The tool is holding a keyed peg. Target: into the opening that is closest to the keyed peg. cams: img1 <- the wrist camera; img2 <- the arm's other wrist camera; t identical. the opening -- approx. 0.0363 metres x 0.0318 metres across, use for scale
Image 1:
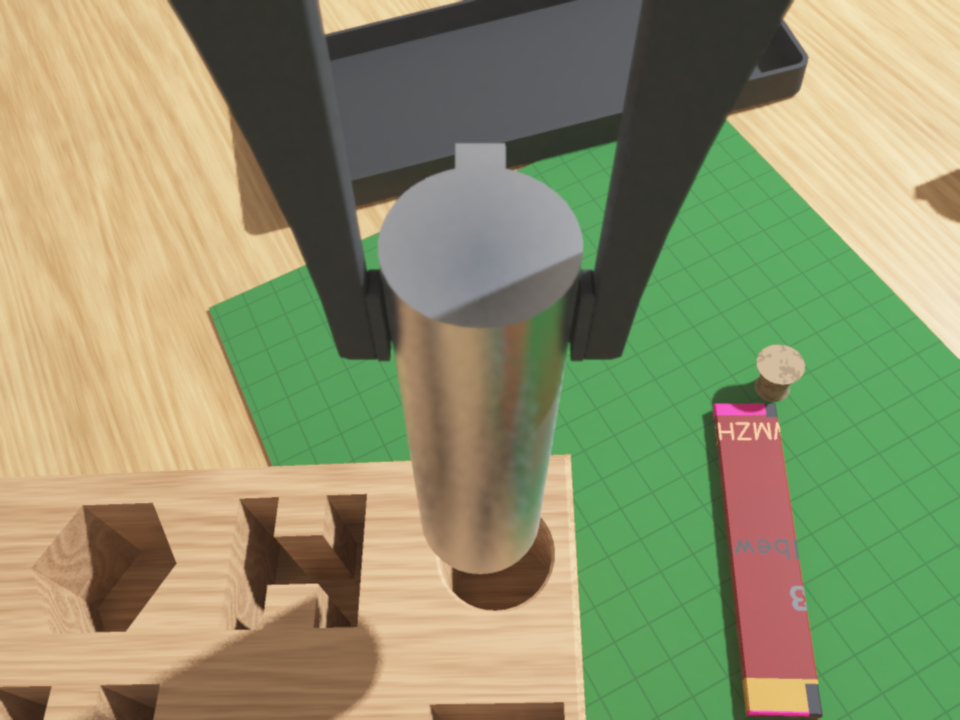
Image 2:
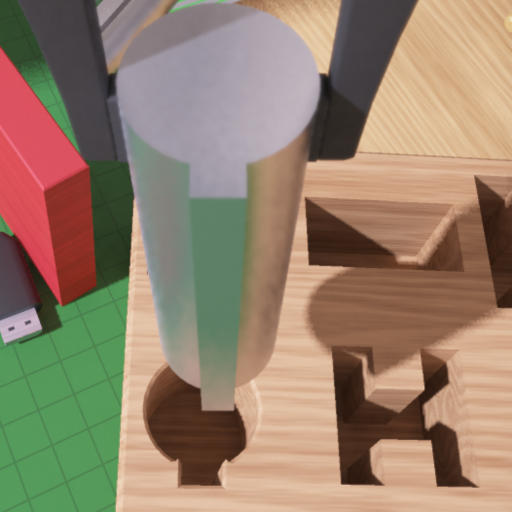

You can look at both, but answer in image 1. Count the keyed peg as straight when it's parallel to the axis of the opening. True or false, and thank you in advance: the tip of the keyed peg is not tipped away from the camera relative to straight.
False
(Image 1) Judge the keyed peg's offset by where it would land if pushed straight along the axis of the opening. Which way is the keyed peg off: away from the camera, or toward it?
toward
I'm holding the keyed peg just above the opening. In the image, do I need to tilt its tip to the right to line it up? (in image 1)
Yes
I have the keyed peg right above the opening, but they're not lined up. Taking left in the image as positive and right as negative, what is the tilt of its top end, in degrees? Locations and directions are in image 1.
-5°
